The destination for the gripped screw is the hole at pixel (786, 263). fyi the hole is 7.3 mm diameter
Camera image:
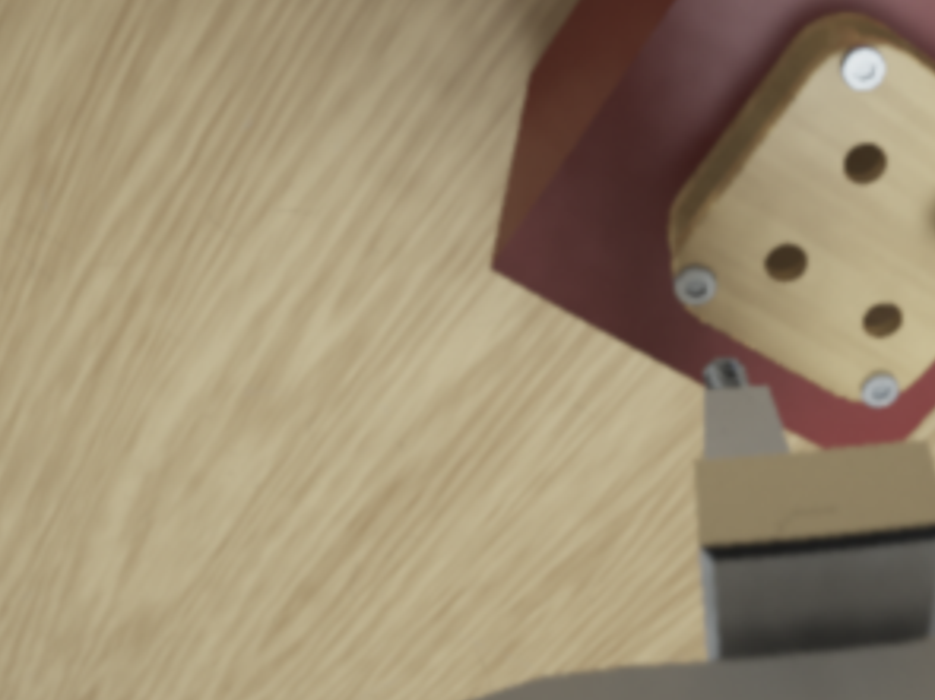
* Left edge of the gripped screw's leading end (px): [703, 378]
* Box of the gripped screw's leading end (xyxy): [703, 356, 743, 390]
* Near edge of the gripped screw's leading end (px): [719, 357]
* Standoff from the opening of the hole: 24.6 mm
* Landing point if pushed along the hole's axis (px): [708, 288]
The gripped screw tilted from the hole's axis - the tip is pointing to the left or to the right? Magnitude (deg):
Unclear from this view: somewhere between 31.0° left and 9.0° right. A closer look or another angle would help.
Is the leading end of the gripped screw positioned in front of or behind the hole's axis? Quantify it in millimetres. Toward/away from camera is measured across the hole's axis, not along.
Behind, 1.1 mm
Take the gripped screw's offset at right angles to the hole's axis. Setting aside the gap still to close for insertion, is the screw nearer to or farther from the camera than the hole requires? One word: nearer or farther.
farther
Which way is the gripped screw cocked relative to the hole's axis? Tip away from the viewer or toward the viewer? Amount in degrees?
Can't tell exactly from this view: somewhere between 8.0° toward and 32.0° away. I'd look again from closer, or from another side.
